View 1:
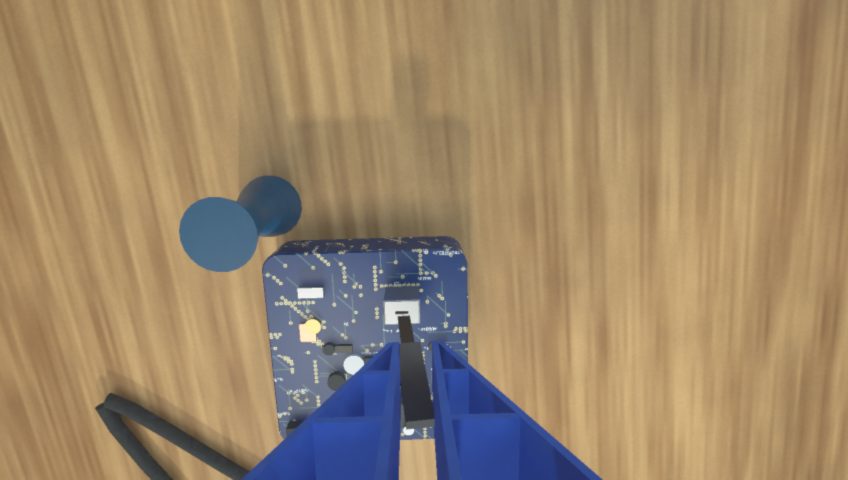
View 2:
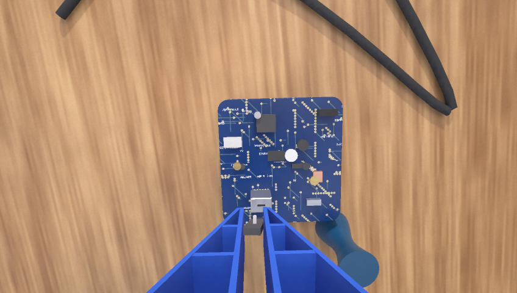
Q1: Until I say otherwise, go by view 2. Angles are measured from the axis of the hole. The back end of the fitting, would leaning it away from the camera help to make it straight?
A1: Yes
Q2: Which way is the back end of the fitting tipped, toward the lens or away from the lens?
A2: Toward the lens
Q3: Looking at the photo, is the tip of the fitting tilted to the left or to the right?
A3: To the right.
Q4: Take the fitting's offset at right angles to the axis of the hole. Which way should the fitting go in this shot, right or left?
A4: It should go right.
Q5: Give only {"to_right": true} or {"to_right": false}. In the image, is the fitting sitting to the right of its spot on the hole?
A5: {"to_right": false}
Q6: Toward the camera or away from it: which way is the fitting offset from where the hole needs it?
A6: Away
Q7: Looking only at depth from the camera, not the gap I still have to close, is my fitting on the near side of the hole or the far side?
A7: It's on the far side.
